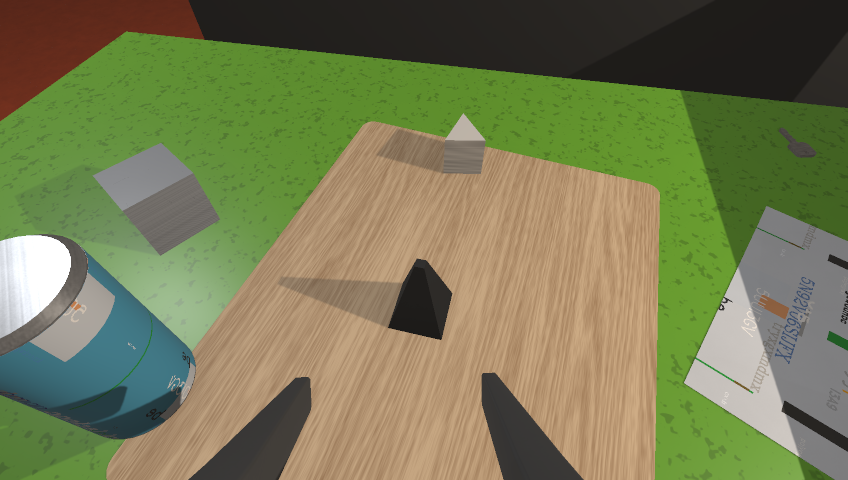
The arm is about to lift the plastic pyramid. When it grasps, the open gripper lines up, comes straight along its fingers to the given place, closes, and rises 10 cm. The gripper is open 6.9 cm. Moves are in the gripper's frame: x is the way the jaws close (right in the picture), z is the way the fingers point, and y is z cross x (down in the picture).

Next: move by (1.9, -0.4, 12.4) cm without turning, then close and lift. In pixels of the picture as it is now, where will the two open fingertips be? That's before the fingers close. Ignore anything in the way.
(383, 301) and (481, 299)

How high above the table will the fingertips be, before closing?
1.9 cm

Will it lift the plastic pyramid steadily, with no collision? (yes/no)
yes

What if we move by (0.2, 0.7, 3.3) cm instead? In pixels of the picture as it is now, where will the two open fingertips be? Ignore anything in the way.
(332, 373) and (475, 370)

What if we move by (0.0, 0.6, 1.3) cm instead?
(319, 390) and (476, 386)

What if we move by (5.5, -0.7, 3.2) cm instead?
(442, 343) and (585, 340)

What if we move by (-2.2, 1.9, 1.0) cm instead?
(268, 424) and (427, 420)

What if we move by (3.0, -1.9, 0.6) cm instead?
(384, 338) and (550, 335)

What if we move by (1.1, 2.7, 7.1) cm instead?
(363, 377) and (482, 374)

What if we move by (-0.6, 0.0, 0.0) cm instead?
(295, 392) and (466, 388)

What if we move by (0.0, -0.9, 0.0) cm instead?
(309, 370) and (481, 366)
